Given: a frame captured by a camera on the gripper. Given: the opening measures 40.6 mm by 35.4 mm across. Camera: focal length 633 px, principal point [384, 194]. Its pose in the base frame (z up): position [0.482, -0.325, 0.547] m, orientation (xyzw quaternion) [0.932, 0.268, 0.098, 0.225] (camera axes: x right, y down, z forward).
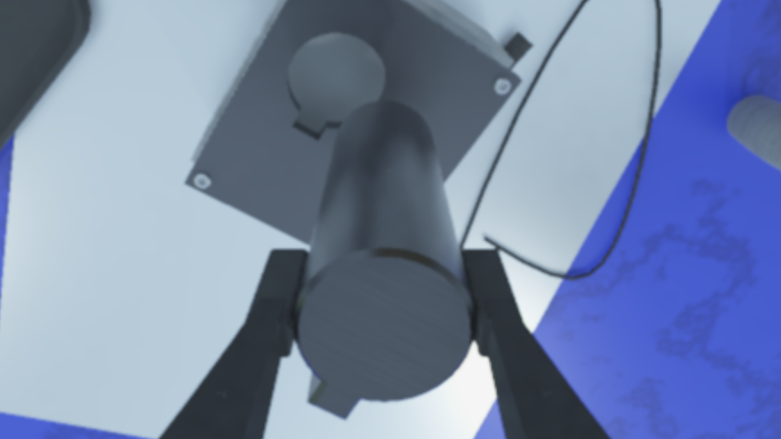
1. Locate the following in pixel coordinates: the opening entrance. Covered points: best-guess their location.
[337, 82]
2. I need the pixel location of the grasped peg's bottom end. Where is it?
[384, 147]
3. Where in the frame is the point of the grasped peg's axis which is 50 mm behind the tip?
[384, 208]
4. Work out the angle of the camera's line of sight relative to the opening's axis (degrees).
18°
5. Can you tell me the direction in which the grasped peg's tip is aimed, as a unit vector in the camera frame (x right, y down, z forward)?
[0.00, -0.38, 0.93]
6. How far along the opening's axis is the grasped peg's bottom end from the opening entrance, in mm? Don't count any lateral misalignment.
27.3 mm
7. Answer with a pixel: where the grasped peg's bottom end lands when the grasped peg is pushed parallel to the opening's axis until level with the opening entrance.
[379, 117]
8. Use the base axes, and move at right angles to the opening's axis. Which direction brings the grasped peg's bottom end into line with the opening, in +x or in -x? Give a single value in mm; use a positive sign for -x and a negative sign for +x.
20.2
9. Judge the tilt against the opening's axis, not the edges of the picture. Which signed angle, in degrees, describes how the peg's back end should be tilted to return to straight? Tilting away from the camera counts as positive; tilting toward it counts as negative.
+6°
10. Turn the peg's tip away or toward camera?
toward
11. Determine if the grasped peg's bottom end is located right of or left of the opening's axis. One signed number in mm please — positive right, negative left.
14.5
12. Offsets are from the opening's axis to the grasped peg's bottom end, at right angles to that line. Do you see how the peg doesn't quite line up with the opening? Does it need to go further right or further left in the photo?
It needs to go further left.
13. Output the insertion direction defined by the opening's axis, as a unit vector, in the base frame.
[0.00, 0.00, -1.00]
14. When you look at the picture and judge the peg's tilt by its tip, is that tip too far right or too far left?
The tip is too far right.
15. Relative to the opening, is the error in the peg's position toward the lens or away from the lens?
Away from the lens
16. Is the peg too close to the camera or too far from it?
Too far
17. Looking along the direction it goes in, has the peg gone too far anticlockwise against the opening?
Yes
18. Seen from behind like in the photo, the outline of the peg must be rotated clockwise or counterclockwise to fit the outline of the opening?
clockwise
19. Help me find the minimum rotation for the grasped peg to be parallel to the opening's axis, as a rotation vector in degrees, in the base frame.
[3, 6, 0]
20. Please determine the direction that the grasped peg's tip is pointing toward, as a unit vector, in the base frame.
[0.11, -0.05, -0.99]
